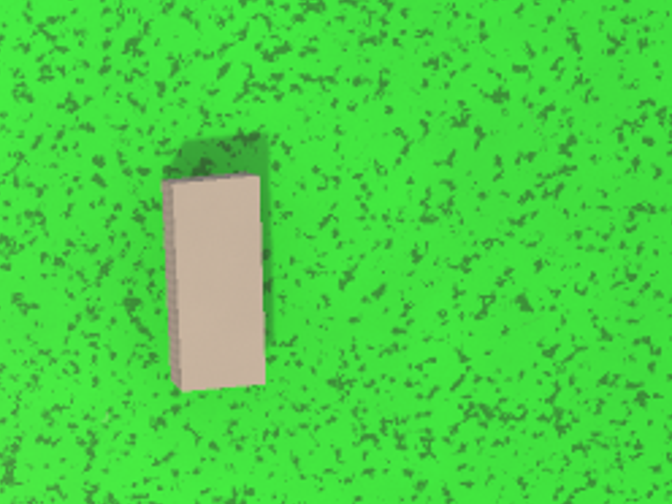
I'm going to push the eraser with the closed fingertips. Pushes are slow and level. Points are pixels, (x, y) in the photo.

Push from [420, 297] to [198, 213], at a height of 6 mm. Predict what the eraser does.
It slides, and turns counterclockwise by about 35° (seen from above).
